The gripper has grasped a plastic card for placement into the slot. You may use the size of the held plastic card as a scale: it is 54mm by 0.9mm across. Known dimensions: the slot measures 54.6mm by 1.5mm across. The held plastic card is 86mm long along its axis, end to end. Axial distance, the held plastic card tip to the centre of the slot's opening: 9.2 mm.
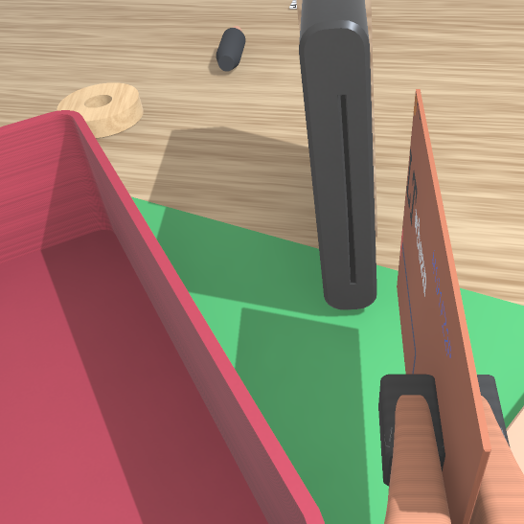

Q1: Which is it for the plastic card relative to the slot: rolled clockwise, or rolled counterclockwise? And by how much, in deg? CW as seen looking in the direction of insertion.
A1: Clockwise, 4 deg
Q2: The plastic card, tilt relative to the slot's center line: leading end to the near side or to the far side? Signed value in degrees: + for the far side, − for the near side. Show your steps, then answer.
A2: Leading end at (406, 199)
50 mm back along its center line: (429, 364)
If it were straight, that would be at (430, 360)
The difference has a component of 4.0 px to the far side
At about 3.76 px/mm, that's 4.0 / 3.76 = 1.1 mm
Its tail end leans asin(1.1 / 50) = 1° that way, so its leading end points to the near side
=> -1
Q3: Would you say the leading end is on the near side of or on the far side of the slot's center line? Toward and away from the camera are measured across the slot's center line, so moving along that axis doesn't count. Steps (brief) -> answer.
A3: Leading end at (406, 199), slot at (348, 200)
Gap along the axis ≈ 9.2 mm
Pushed straight in, it lands at (403, 177)
Its miss has a component of 16.2 px to the near side
Scale that way ≈ 3.49 px/mm
Offset = 16.2 / 3.49 = 4.6 mm
=> Near side
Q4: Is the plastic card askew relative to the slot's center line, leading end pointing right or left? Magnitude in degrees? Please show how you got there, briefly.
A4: Leading end at (406, 199)
50 mm back along its center line: (429, 364)
If it were straight, that would be at (430, 360)
The difference has a component of 1.4 px left
At about 5.7 px/mm, that's 1.4 / 5.7 = 0.2 mm
Its tail end leans asin(0.2 / 50) = 0° that way
=> 0 deg
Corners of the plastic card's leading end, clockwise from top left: (415, 95), (419, 95), (400, 282), (397, 282)
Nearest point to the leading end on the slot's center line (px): (349, 222)
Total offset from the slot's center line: 14.6 mm
